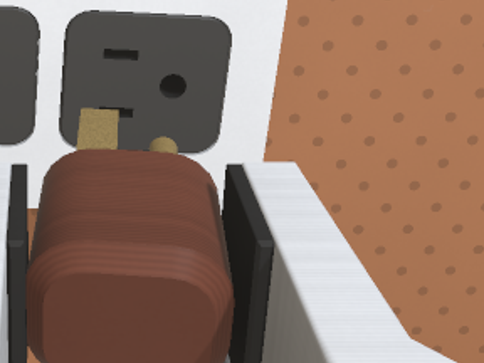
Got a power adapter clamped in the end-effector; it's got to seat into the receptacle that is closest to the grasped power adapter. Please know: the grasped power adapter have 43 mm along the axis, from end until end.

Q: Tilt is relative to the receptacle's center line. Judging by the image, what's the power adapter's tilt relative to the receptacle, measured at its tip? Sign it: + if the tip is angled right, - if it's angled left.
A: 6.5°
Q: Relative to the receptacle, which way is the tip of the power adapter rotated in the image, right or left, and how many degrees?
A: Right, 6.5 degrees
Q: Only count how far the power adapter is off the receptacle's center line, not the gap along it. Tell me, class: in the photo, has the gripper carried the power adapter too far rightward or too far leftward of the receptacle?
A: It has carried it too far leftward.
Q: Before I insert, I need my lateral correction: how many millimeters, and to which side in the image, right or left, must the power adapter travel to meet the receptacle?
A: 5.3 mm, right
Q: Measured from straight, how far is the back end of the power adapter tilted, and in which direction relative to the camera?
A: 1.9°, away from the camera
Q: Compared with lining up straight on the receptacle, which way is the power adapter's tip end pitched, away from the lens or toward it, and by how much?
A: Toward the lens, 1.9°
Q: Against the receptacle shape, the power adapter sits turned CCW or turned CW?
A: CCW
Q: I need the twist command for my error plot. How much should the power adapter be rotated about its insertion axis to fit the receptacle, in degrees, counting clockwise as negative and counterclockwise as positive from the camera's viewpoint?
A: -3.0°
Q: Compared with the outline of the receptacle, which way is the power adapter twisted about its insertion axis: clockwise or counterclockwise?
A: It's twisted counterclockwise.
